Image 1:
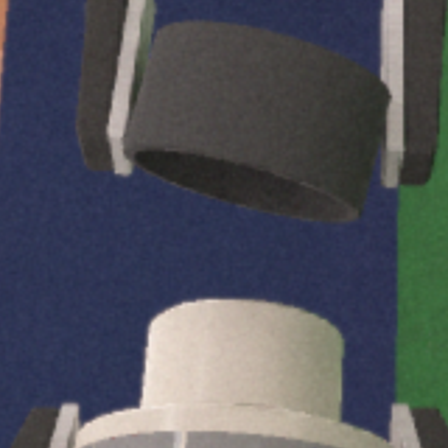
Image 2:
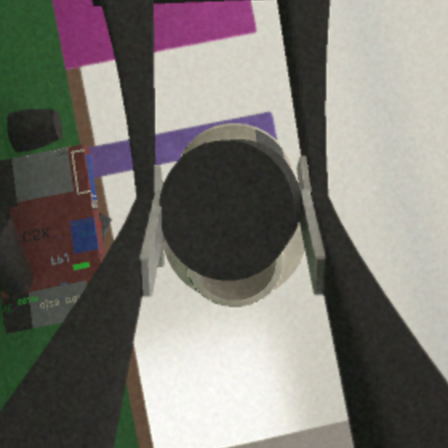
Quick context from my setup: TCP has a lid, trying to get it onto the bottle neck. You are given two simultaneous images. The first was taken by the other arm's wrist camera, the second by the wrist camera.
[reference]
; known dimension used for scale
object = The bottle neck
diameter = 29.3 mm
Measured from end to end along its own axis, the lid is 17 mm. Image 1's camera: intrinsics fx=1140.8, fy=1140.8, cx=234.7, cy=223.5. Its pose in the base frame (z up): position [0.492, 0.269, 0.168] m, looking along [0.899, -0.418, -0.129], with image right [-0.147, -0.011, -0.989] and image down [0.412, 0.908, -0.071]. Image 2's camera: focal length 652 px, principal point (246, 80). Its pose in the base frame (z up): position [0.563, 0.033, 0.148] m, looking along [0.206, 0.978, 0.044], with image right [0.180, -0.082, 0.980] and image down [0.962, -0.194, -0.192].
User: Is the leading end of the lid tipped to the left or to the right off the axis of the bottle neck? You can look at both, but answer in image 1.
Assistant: Left
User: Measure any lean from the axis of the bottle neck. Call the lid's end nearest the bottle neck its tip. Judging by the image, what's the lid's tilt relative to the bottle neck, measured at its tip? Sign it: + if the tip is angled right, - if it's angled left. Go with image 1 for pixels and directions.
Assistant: -11°
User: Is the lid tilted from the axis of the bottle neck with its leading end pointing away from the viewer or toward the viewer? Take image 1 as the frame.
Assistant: Away
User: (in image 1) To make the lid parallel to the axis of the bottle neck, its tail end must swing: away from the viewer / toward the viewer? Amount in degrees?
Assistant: 17° away
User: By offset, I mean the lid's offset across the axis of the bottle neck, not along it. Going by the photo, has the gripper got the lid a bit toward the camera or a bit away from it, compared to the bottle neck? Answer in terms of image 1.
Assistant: A bit toward the camera, 24.4 mm.
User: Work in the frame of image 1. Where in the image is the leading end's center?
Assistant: (240, 186)
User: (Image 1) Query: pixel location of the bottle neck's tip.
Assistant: (246, 333)
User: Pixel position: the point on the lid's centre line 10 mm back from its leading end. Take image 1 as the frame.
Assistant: (259, 118)
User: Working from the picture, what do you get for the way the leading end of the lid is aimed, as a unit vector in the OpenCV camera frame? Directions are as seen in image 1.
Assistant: [-0.26, 0.96, -0.14]
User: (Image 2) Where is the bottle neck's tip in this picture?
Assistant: (235, 263)
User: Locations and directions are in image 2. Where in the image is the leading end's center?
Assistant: (238, 202)
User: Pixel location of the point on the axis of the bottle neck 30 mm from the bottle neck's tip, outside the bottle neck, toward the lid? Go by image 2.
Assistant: (236, 320)
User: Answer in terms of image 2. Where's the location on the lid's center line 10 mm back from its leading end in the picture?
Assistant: (231, 206)
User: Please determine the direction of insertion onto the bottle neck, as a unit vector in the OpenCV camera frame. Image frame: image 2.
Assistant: [-0.02, -0.21, 0.98]
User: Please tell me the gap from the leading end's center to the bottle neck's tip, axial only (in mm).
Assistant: 12.5
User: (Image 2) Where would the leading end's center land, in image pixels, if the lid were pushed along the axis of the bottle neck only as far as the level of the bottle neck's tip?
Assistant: (238, 185)
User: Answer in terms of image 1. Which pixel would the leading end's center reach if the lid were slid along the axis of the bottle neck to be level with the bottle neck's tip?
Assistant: (234, 270)
